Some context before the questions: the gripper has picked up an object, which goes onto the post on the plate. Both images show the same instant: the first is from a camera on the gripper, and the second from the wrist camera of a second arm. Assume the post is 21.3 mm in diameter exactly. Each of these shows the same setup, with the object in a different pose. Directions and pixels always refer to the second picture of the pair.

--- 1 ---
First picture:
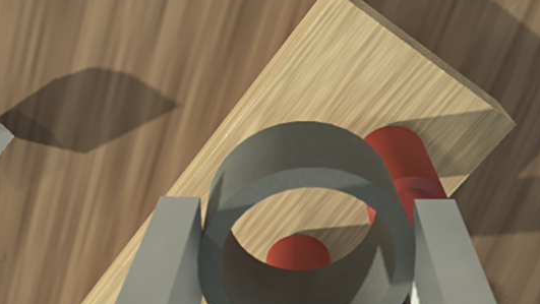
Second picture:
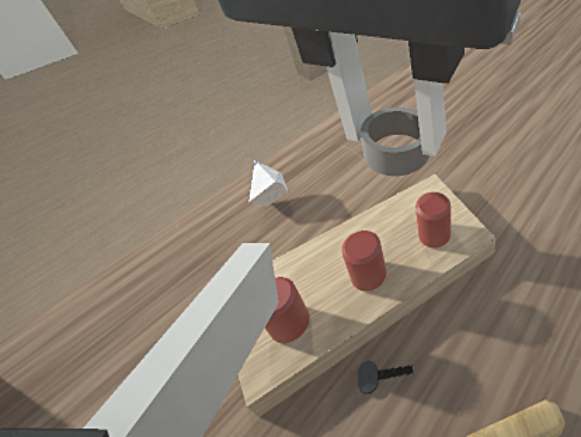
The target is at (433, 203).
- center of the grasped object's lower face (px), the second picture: (397, 152)

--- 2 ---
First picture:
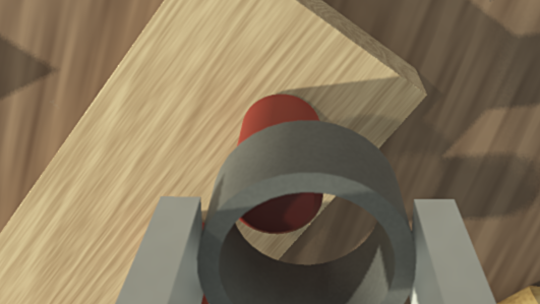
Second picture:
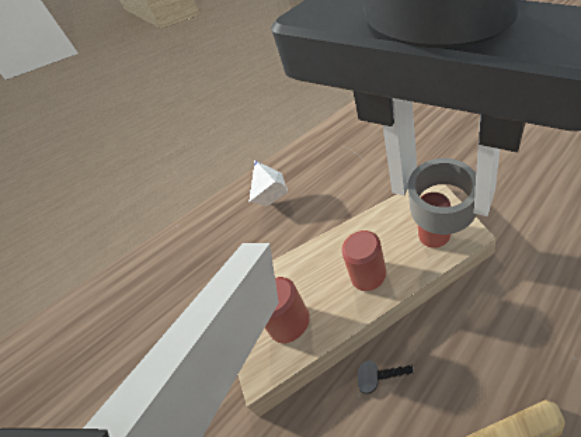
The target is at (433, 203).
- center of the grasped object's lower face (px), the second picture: (443, 205)

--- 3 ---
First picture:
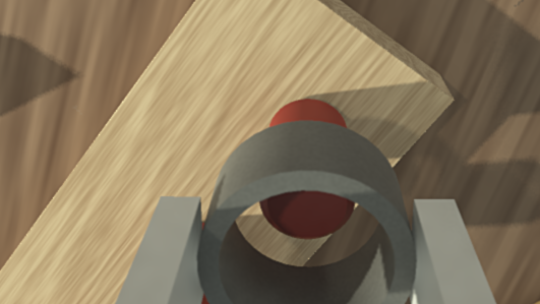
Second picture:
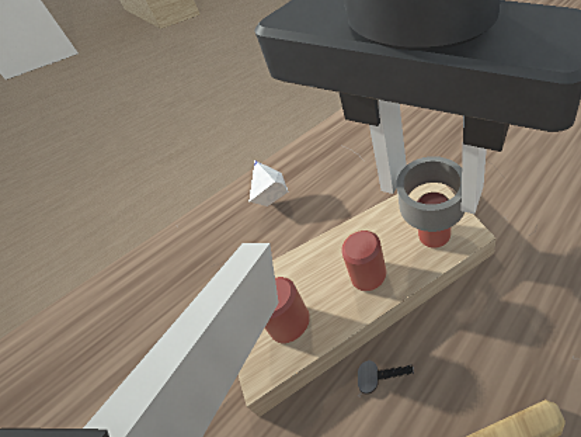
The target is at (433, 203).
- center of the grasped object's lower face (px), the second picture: (433, 203)
